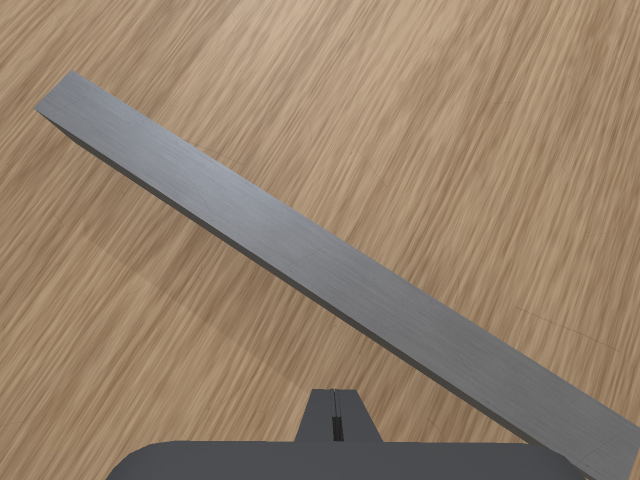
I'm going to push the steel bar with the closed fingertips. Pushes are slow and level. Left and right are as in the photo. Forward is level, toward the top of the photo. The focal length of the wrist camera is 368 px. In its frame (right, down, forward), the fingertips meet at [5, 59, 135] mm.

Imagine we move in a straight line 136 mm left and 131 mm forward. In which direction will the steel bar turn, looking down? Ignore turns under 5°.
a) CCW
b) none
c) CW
b
